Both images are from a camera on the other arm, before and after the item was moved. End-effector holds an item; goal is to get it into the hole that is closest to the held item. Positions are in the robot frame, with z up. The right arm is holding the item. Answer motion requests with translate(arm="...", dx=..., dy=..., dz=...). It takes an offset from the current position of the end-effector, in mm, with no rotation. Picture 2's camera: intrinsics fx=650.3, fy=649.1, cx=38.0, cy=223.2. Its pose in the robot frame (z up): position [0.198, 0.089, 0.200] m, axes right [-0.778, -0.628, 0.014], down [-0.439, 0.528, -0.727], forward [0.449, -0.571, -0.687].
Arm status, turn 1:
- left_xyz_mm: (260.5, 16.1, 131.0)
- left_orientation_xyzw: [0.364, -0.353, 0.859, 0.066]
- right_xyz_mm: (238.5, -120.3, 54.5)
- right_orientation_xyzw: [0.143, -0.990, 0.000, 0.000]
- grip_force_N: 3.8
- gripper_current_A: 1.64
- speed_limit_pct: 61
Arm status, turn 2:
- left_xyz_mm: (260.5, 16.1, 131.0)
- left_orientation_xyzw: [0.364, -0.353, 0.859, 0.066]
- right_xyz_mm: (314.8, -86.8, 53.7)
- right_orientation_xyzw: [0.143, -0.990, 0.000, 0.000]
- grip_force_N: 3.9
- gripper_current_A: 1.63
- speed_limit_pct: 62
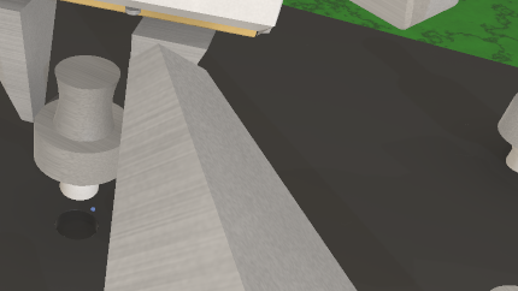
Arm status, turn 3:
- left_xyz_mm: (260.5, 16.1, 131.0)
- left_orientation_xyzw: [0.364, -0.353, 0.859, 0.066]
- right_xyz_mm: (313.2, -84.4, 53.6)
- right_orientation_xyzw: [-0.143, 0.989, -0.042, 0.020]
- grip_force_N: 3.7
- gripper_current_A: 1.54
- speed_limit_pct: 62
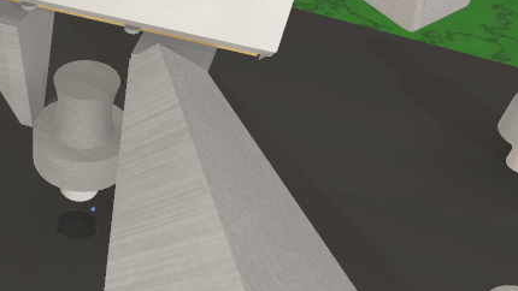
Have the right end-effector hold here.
translate(arm="right", dx=0.0, dy=0.0, dz=0.0)
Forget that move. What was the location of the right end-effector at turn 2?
(314.8, -86.8, 53.7)
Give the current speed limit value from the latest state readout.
62%
